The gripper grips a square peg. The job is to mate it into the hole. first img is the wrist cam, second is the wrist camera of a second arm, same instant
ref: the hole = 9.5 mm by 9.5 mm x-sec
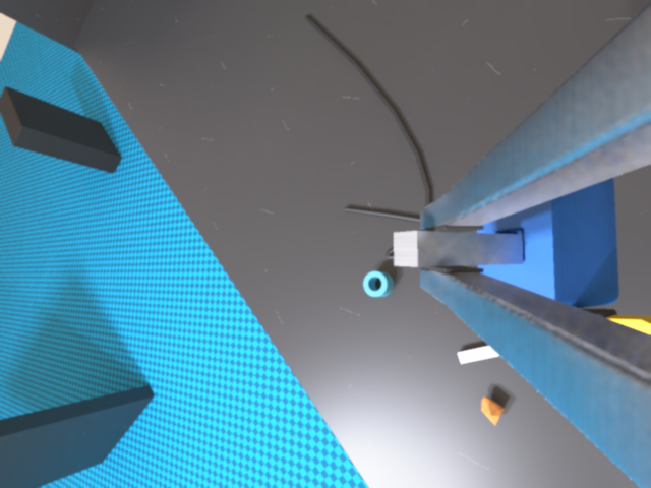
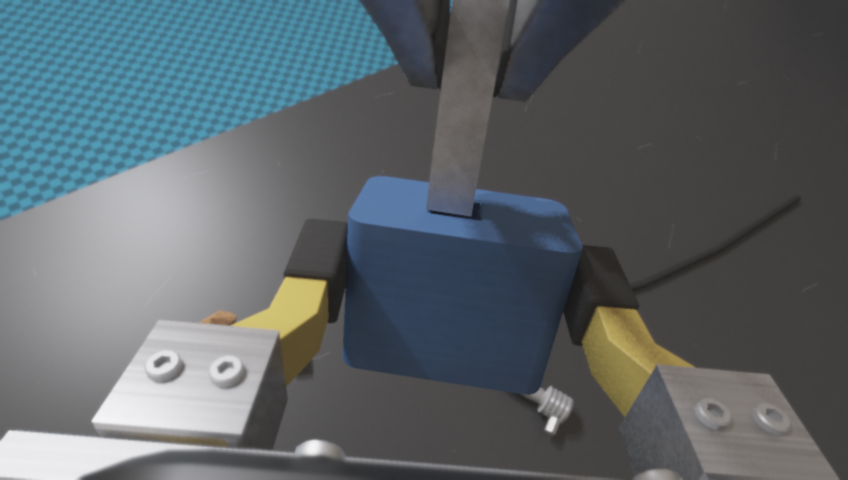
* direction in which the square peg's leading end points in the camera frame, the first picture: [0.88, 0.00, 0.47]
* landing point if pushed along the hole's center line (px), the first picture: (510, 249)
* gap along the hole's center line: 0.6 mm
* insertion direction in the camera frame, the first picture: [0.89, 0.00, 0.46]
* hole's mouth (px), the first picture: (508, 244)
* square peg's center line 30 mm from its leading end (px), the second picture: (474, 45)
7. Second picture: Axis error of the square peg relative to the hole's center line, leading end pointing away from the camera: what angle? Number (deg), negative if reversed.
+1
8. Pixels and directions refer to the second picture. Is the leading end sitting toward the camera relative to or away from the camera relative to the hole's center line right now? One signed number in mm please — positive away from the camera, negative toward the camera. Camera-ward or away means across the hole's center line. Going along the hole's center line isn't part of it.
-0.4
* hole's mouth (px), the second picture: (457, 207)
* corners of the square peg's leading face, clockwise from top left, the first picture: (495, 235), (522, 234), (522, 264), (496, 263)
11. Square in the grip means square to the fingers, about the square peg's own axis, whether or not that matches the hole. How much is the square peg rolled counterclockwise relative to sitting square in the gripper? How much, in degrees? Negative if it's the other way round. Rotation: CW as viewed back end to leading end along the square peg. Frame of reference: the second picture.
+1
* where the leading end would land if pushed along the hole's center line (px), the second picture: (449, 206)
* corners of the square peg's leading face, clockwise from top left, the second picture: (430, 192), (472, 198), (471, 216), (425, 209)
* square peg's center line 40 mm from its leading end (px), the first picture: (409, 249)
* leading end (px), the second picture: (450, 203)
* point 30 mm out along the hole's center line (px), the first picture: (437, 243)
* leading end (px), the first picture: (508, 249)
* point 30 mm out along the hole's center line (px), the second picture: (482, 50)
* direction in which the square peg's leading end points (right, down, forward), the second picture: [-0.11, 0.87, 0.47]
